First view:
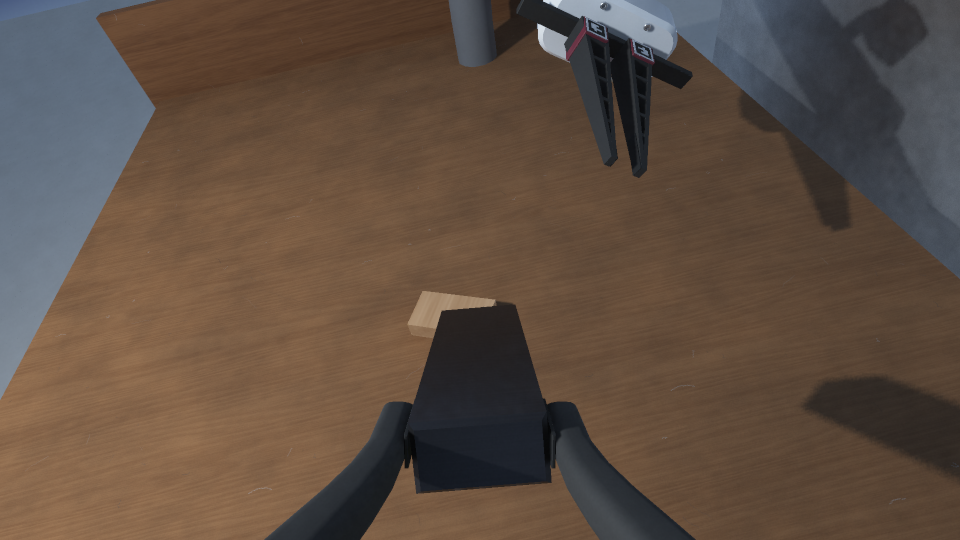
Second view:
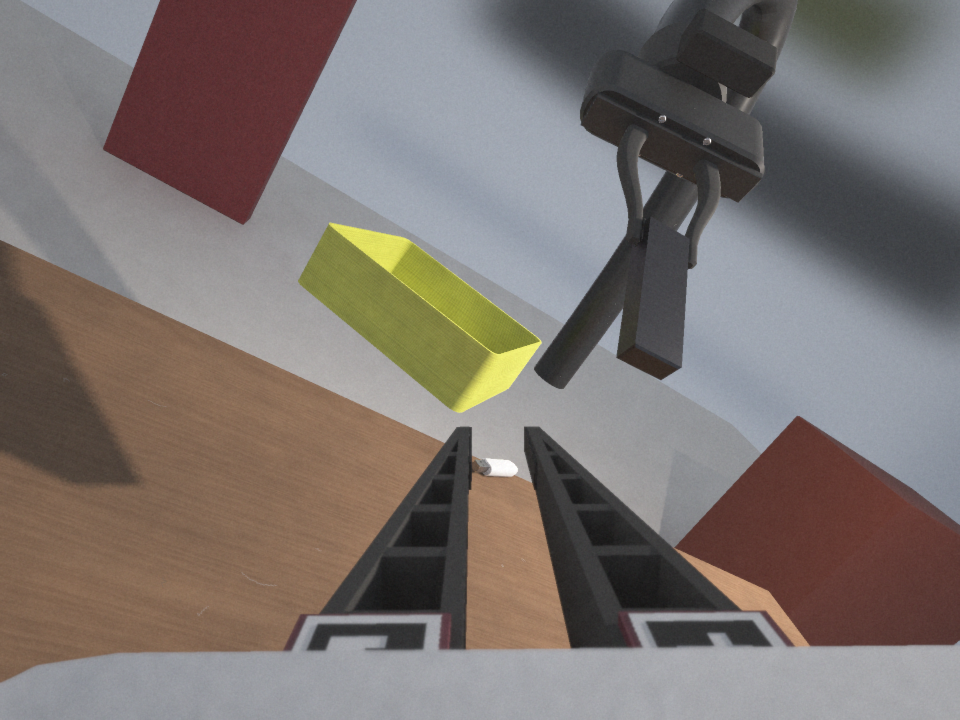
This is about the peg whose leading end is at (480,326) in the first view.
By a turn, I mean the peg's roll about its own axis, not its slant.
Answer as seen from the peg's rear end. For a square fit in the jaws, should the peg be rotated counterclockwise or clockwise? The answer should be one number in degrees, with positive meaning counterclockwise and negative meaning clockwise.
-5

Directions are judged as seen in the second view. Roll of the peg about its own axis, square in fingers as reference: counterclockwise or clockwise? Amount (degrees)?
clockwise, 5 degrees

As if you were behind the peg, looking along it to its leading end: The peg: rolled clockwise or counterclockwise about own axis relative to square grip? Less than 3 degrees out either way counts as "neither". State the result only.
counterclockwise

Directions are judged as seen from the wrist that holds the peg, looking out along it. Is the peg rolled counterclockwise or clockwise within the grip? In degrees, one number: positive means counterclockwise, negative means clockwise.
+5

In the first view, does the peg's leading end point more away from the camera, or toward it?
away
